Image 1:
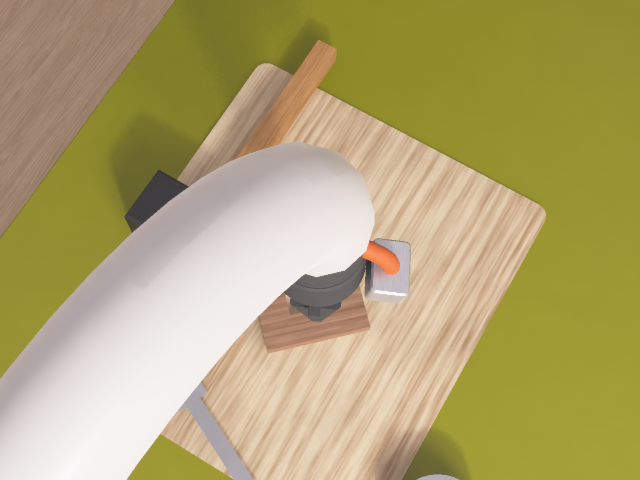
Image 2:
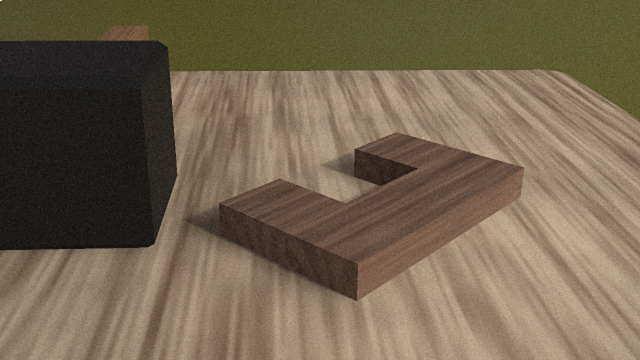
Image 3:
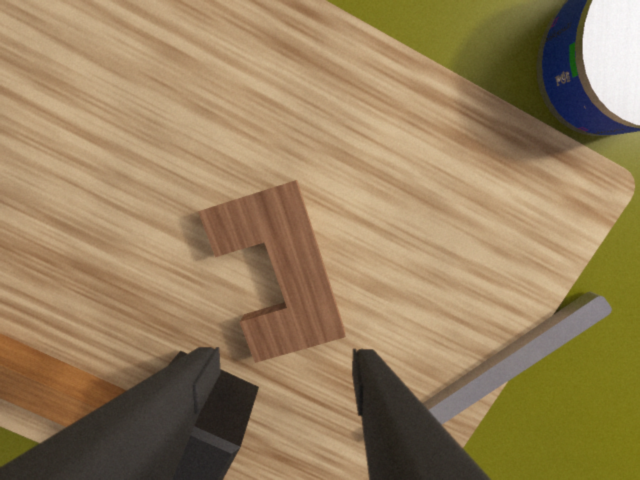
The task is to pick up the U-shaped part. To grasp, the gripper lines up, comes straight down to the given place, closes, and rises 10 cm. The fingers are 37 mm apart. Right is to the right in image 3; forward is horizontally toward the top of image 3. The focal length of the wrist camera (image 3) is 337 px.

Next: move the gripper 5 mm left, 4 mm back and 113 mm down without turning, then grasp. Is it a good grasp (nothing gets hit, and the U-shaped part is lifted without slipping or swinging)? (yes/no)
yes

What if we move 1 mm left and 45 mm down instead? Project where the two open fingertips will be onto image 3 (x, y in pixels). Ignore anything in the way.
(251, 301) and (341, 302)
